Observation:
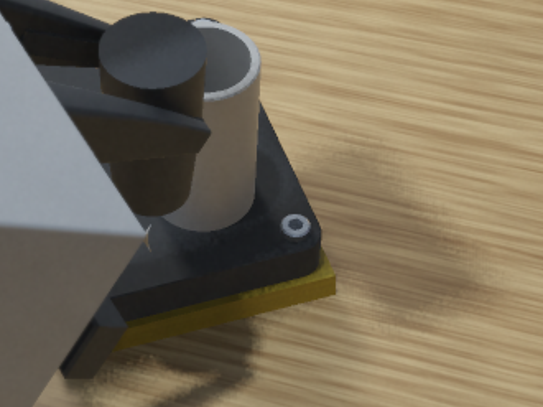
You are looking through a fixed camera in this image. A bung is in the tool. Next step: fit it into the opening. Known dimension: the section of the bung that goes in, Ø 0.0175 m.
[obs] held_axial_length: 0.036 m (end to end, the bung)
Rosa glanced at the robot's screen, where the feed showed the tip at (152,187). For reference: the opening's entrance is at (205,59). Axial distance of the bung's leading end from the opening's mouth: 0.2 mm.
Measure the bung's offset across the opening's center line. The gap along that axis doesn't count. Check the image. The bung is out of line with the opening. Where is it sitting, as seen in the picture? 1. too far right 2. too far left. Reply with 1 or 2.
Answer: 2
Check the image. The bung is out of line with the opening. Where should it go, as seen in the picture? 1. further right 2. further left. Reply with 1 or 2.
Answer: 1
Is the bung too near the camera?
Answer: Yes
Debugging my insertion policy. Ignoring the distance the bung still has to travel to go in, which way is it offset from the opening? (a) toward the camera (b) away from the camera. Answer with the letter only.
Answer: a
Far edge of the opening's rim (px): (204,26)
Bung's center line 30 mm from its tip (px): (152,73)
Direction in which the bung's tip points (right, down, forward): [-0.02, 0.69, 0.72]
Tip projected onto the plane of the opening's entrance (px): (152,187)
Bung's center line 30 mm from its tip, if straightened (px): (151,72)
